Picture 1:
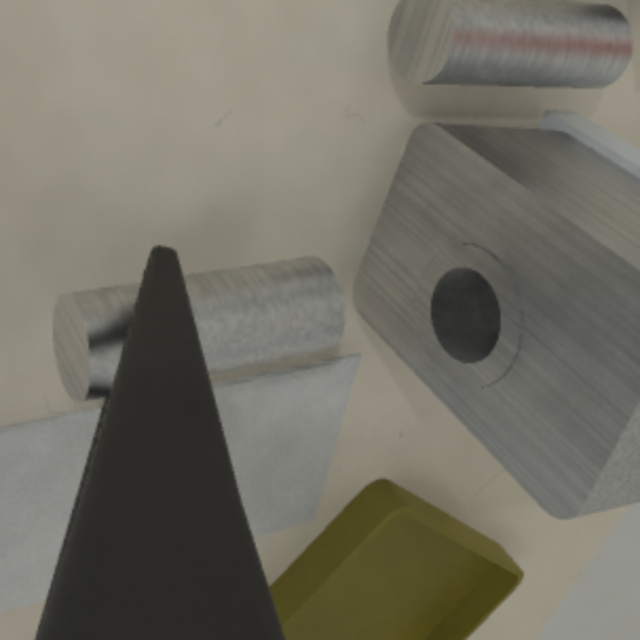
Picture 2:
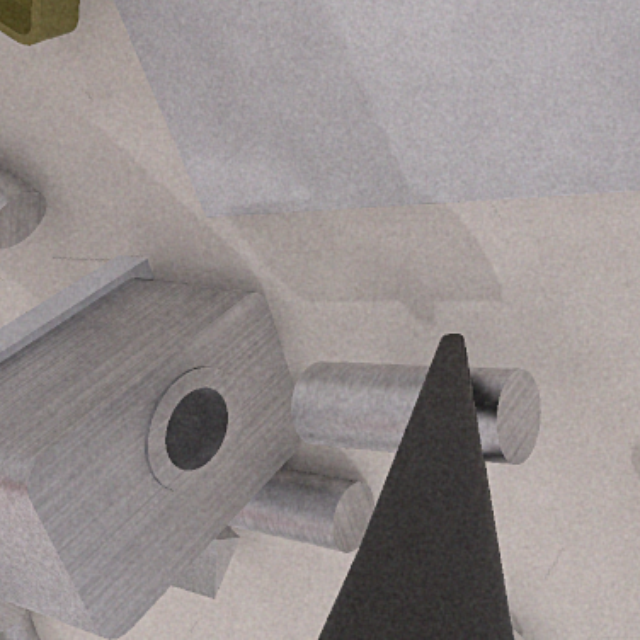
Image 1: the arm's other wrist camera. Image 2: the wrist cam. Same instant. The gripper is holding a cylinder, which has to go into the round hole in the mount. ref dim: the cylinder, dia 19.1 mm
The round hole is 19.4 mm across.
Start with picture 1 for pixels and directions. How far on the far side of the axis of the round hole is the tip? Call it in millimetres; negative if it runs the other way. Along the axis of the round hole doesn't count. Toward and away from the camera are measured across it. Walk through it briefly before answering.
Picture 1: tip at (317, 303), round hole at (464, 314)
Picture 2: tip at (320, 402), round hole at (198, 428)
Let g be the gap along the axis, d the offset away from picture 1's camera, and s the offset downward in picture 1
s ≈ -4.2 mm
In picture 1 it looks 28.2 mm out along the axis: 0.7 g + 0.71 d + 0.01 s = 28.2
In picture 2 it looks -11.5 mm across the axis (down is positive): -1.0 d - 0.07 s = -11.5
Solving: g = 28.4 mm, d = 11.8 mm
So: 11.8
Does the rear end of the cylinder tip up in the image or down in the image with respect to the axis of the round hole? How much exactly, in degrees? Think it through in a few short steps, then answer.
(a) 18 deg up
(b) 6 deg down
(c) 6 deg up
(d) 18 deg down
Tip at (317, 303)
50 mm back along its center line: (82, 345)
If it were straight, that would be at (88, 317)
The difference has a component of 28.1 px down in the image
At about 5.79 px/mm, that's 28.1 / 5.79 = 4.9 mm
Its rear end leans asin(4.9 / 50) = 6° that way, so its tip points up in the image
So: b
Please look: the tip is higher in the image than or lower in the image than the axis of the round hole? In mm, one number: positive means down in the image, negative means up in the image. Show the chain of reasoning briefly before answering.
Tip at (317, 303), round hole at (464, 314)
Gap along the axis ≈ 28.2 mm
Pushed straight in, it lands at (422, 297)
Its miss has a component of 20.2 px up in the image
Scale that way ≈ 4.85 px/mm
Offset = 20.2 / 4.85 = 4.2 mm
So: -4.2
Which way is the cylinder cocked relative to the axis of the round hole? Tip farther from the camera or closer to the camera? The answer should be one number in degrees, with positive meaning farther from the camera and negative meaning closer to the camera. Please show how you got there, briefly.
If it were straight, the cylinder would be seen about 53° from end-on
It's seen about 57° from end-on
Its rear end leans 57 - 53 = 4° farther from the camera, so its tip points closer to the camera
So: -4
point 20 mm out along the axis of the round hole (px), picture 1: (389, 320)
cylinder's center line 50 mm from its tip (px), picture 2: (510, 415)
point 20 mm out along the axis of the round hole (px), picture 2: (264, 443)
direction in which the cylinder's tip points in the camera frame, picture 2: [-0.88, 0.04, 0.47]
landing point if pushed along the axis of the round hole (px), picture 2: (226, 385)
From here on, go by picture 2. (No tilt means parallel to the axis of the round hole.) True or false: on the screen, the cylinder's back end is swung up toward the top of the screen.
True
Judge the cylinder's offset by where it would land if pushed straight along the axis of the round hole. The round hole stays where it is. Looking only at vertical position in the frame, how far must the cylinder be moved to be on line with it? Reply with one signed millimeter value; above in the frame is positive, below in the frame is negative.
-11.3 mm
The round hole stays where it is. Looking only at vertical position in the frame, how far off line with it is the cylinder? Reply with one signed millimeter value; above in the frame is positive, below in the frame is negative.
+11.3 mm
